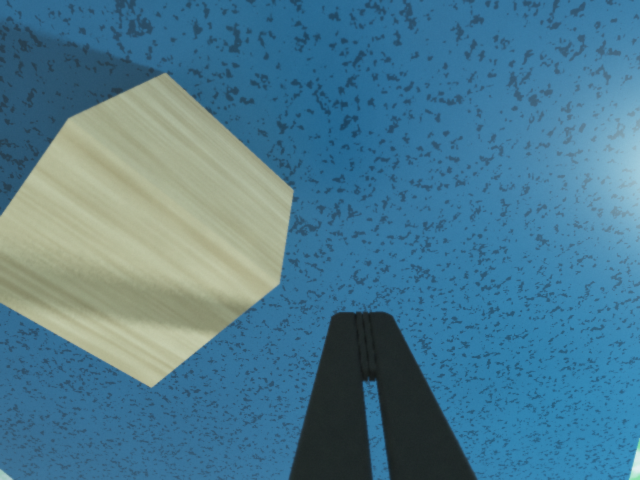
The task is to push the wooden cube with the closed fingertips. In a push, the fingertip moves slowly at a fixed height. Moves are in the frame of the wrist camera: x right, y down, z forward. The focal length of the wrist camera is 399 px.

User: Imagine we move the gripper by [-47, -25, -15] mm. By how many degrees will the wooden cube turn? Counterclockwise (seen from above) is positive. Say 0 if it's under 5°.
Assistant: 23

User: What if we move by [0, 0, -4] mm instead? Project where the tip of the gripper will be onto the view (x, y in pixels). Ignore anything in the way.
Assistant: [362, 319]

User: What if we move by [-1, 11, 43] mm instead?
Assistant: [346, 323]

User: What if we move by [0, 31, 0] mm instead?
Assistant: [361, 429]

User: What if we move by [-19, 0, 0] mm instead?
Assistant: [294, 316]

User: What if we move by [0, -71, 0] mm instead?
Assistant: [361, 63]

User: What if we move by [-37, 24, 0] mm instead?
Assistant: [230, 402]
